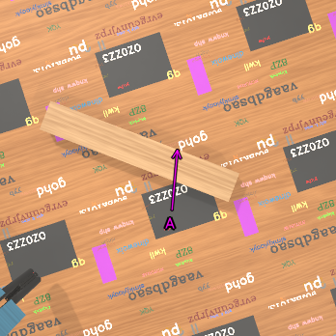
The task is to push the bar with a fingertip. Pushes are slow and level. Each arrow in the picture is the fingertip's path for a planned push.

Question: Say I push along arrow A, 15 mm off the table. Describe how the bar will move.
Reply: It slides, and turns counterclockwise by about 20° (seen from above).

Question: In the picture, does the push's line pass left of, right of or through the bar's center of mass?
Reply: Right of it

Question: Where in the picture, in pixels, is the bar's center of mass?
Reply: [140, 151]

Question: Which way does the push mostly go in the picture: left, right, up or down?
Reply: up

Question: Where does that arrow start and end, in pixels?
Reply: From [172, 210] to [177, 150]
